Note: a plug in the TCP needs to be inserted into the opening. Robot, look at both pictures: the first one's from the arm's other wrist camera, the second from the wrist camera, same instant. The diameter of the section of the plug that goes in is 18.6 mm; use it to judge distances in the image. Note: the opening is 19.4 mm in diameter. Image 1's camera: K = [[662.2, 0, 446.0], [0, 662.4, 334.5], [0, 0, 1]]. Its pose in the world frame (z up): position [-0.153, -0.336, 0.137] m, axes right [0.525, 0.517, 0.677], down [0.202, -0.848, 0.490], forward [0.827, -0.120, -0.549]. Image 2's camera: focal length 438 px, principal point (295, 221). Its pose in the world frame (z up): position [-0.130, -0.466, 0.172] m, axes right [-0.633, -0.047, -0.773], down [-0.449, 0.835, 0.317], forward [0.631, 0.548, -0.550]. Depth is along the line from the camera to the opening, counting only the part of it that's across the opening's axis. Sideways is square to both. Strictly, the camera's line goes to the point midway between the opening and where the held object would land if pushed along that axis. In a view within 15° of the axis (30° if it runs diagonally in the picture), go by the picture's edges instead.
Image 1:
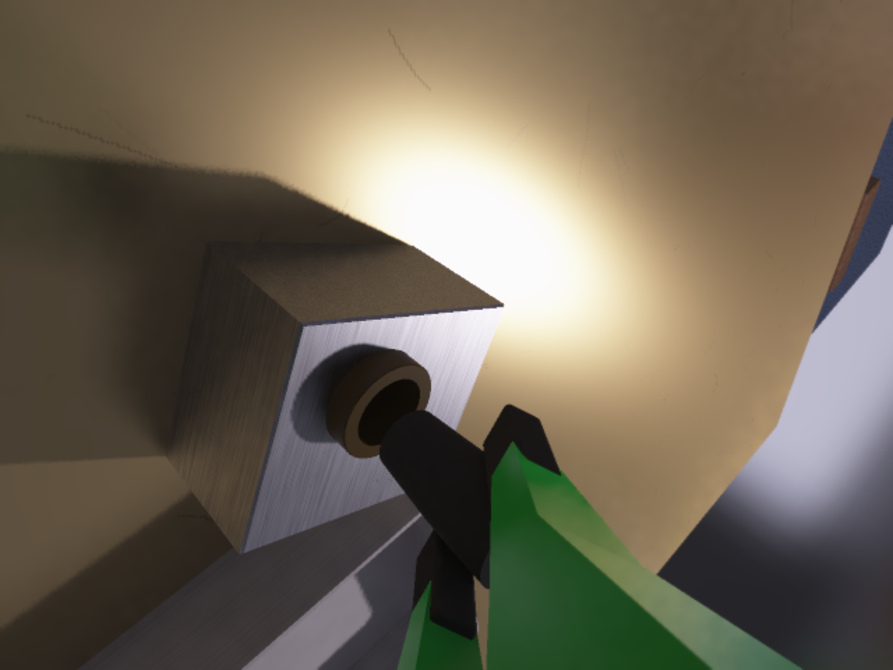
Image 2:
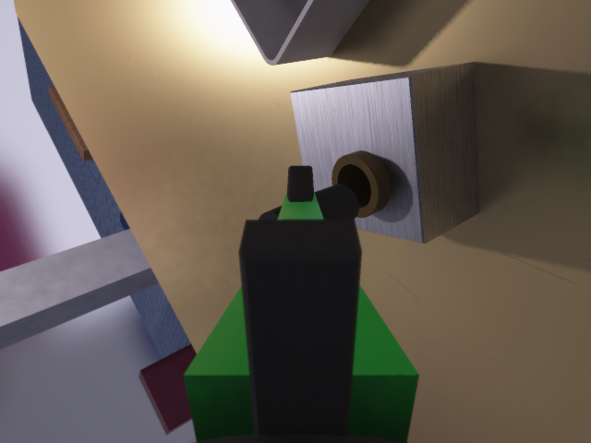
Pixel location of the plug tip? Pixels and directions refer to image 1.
(408, 439)
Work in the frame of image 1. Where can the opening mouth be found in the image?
(390, 412)
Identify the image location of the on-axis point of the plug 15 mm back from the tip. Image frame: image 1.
(449, 479)
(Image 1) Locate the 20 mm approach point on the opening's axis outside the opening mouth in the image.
(445, 461)
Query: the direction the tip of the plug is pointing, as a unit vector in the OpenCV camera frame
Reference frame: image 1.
[-0.62, -0.46, 0.64]
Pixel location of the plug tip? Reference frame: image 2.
(343, 202)
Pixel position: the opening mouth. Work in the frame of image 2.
(353, 186)
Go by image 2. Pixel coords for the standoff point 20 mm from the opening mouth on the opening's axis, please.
(318, 200)
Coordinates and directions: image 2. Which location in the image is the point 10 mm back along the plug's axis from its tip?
(326, 211)
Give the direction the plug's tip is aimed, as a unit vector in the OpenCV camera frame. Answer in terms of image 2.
[0.70, -0.37, 0.61]
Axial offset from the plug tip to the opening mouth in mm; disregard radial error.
12 mm
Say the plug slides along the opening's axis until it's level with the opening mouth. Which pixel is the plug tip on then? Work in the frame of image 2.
(364, 193)
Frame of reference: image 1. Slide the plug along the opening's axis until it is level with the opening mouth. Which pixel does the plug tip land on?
(374, 409)
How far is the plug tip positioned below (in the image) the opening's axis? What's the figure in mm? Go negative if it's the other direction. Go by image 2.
4
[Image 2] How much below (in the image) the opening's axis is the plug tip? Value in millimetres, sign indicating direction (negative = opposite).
4
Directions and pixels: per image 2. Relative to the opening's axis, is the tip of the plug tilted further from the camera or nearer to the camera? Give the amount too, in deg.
Further, 5 degrees
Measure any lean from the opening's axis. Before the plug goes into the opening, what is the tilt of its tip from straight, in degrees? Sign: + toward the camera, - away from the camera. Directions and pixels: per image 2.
-5°
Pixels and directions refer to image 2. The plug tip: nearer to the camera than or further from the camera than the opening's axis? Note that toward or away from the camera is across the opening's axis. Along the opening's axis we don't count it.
Nearer
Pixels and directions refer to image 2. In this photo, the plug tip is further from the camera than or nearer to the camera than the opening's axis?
Nearer
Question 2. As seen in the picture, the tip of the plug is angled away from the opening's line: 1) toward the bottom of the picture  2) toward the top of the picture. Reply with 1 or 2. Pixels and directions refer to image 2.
2
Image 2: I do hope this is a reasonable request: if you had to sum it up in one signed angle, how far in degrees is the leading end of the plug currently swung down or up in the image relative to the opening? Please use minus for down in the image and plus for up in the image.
+4°
